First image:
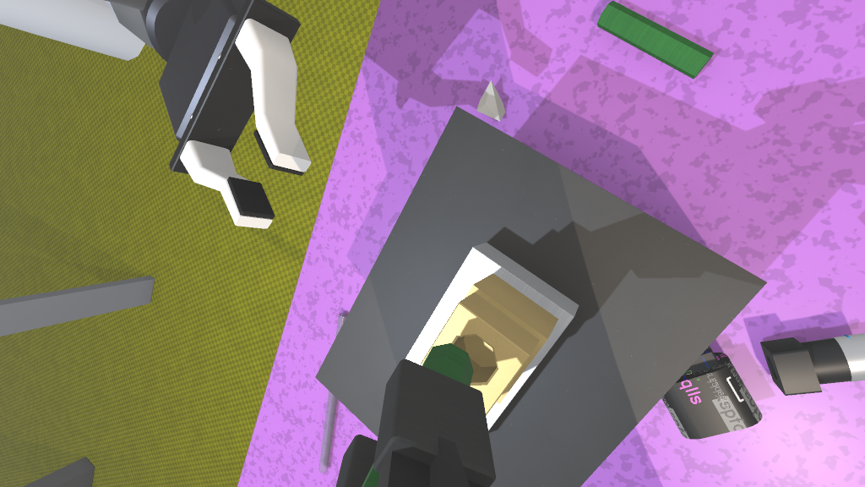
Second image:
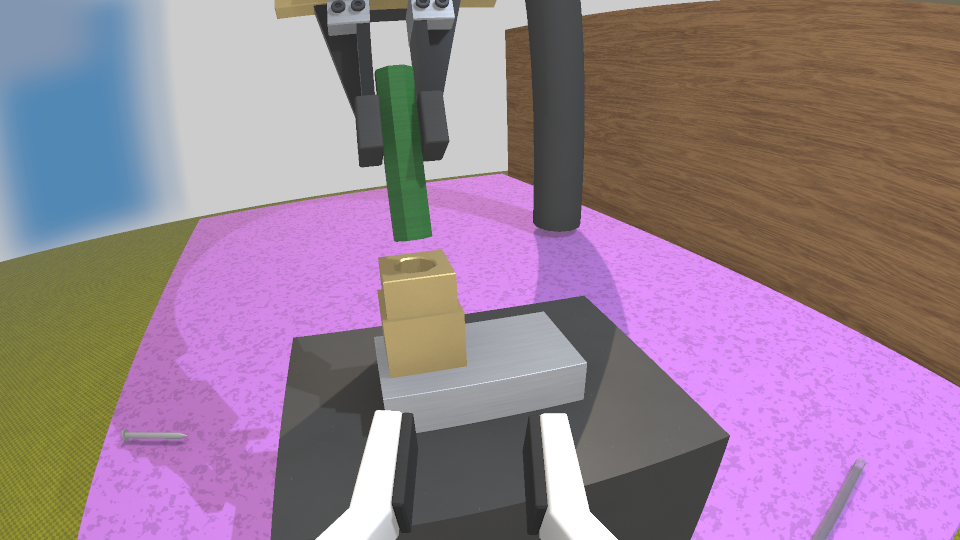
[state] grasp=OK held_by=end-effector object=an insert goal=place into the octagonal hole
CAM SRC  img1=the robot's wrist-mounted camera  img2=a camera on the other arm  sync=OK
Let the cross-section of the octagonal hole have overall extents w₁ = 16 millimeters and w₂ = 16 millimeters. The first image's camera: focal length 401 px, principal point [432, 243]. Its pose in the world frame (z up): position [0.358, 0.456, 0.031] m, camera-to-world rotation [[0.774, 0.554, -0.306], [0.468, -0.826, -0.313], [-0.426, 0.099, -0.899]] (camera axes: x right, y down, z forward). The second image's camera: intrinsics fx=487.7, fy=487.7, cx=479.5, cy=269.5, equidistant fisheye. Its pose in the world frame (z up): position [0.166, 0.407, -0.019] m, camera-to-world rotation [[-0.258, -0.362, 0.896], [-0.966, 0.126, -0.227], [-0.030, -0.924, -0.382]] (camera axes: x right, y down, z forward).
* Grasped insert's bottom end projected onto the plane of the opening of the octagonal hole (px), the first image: [462, 352]
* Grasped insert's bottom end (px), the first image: [448, 366]
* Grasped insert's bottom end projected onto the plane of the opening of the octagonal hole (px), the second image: [415, 267]
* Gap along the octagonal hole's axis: 12.3 mm
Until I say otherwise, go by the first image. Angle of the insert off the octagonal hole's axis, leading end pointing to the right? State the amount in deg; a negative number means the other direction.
-12
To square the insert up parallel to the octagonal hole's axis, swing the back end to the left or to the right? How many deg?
12° left
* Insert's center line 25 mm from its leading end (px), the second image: [404, 174]
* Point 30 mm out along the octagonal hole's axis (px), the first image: [433, 400]
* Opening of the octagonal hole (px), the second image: [414, 264]
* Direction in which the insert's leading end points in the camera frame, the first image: [0.22, -0.20, 0.95]
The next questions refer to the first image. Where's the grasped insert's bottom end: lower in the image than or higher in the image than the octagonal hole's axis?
Higher
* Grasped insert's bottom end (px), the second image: [412, 238]
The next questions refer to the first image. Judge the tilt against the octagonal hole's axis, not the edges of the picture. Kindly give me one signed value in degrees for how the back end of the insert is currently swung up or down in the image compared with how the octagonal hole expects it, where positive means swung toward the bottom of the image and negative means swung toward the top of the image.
+6°
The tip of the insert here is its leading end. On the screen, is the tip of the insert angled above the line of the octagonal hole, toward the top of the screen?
Yes
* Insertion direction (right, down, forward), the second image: [0.03, 0.92, 0.38]
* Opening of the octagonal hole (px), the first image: [471, 360]
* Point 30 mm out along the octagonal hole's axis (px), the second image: [408, 191]
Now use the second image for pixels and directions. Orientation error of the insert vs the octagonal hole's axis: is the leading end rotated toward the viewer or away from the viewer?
Toward
